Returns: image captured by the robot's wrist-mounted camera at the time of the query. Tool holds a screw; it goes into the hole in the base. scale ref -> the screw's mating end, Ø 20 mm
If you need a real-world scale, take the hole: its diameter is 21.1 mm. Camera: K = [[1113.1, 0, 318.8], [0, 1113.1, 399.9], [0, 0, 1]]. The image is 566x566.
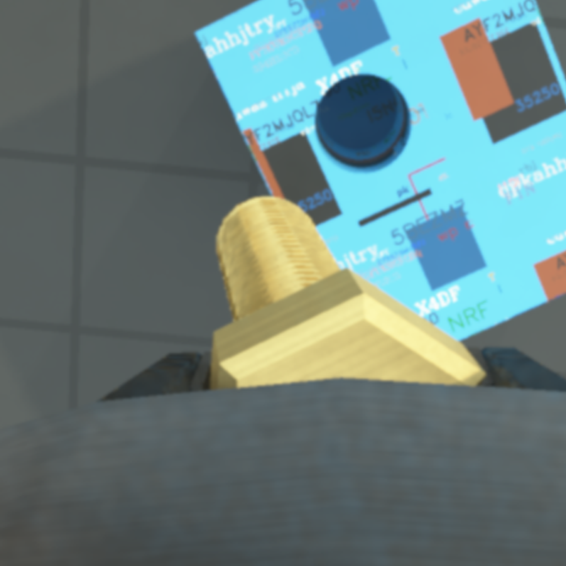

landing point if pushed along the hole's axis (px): (274, 221)
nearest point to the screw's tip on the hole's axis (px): (366, 135)
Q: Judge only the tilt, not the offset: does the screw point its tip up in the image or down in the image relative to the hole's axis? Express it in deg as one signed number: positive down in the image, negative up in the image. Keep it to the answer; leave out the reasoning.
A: -4
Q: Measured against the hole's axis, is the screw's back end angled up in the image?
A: no
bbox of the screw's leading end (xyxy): [220, 199, 312, 289]
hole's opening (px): (362, 124)
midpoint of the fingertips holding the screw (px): (341, 376)
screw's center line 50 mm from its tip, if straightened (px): (247, 301)
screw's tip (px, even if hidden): (266, 245)
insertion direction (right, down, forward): [0.01, -0.31, 0.95]
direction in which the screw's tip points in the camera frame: [-0.14, -0.37, 0.92]
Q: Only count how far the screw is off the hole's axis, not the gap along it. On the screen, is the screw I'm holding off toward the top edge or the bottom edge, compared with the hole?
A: bottom
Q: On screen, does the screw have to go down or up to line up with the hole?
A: Up
